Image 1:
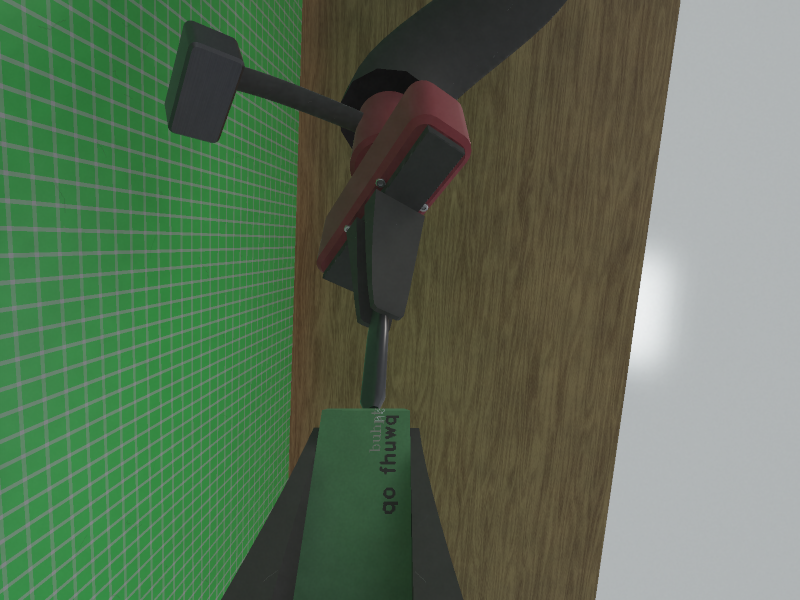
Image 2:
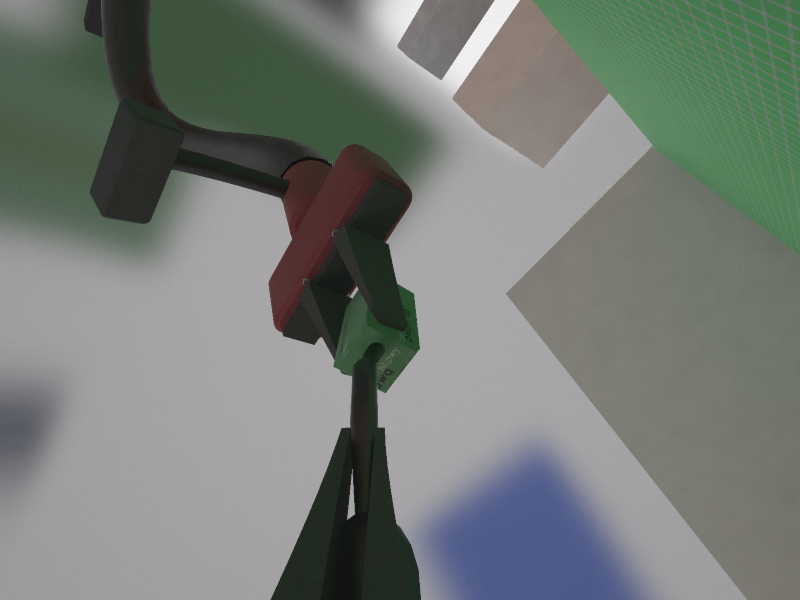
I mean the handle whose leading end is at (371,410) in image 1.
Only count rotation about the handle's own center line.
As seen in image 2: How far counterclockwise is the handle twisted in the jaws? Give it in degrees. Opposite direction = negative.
13.5
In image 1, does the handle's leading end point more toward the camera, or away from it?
toward
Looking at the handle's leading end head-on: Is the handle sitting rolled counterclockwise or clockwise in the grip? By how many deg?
clockwise, 13.5°
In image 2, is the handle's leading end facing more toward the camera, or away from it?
away
